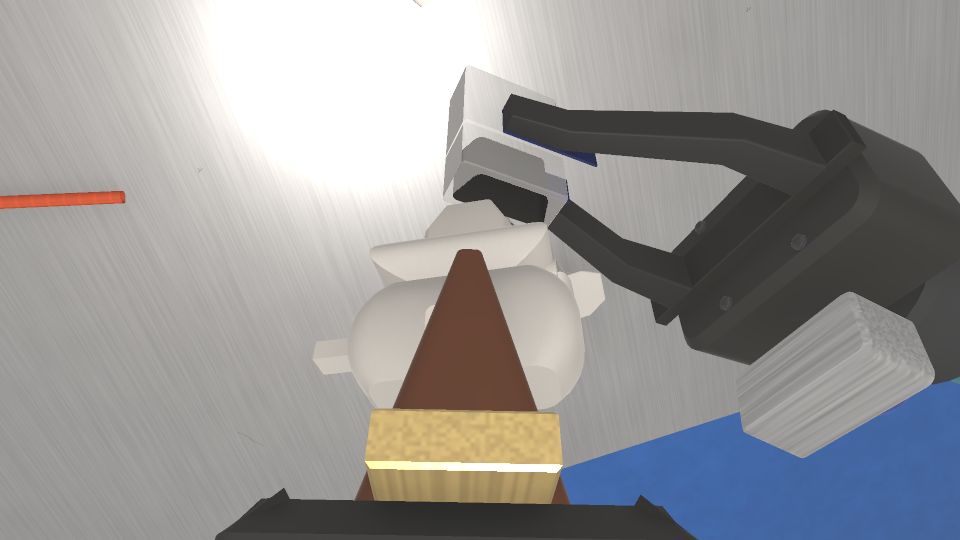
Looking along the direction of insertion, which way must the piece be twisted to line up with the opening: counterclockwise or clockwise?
clockwise

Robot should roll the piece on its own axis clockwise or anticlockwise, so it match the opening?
clockwise

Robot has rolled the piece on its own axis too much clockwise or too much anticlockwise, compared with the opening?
anticlockwise

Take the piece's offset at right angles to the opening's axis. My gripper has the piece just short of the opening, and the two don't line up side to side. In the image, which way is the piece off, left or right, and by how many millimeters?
Left, 9.7 mm

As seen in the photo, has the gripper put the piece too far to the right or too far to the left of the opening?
It has put it too far to the left.

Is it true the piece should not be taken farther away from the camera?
No

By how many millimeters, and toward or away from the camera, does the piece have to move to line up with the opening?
3.9 mm away from the camera.

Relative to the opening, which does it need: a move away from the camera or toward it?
away
